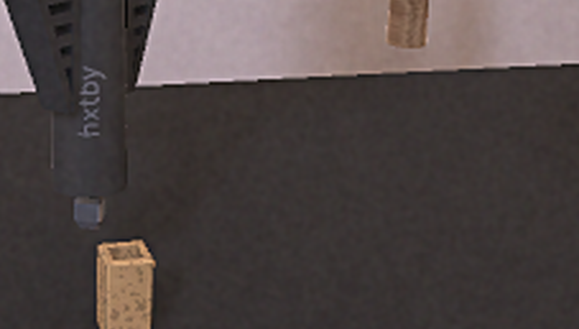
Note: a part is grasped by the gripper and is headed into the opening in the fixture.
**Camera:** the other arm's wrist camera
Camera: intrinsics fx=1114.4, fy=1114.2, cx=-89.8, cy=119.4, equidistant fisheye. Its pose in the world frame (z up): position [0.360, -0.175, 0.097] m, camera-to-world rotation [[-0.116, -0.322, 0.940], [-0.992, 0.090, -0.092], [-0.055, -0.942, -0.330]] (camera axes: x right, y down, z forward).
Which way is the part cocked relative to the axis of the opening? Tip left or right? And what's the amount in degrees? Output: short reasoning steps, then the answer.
Tip at (89, 225)
30 mm back along its center line: (88, 89)
If it were straight, that would be at (90, 92)
The difference has a component of 2.2 px left
At about 4.85 px/mm, that's 2.2 / 4.85 = 0.5 mm
Its rear end leans asin(0.5 / 30) = 1° that way, so its tip points right
Answer: Right, 1°
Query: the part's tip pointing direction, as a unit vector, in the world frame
[-0.07, 0.01, -1.00]
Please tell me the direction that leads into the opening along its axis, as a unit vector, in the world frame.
[0.00, 0.00, -1.00]
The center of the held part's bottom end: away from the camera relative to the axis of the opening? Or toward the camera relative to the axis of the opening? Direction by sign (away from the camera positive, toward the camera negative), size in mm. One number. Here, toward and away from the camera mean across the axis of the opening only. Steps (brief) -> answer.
Tip at (89, 225), opening at (125, 252)
Gap along the axis ≈ 0.6 mm
Pushed straight in, it lands at (89, 228)
Its miss has a component of 23.5 px away from the camera
Scale that way ≈ 2.07 px/mm
Offset = 23.5 / 2.07 = 11.4 mm
Answer: +11.4
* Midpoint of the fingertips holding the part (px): (89, 99)
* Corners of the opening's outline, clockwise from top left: (107, 246), (136, 244), (143, 257), (113, 260)
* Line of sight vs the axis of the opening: 64°
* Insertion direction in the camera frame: [0.05, 0.94, 0.33]
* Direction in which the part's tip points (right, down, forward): [0.06, 0.96, 0.26]
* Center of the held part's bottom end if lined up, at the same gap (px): (125, 249)
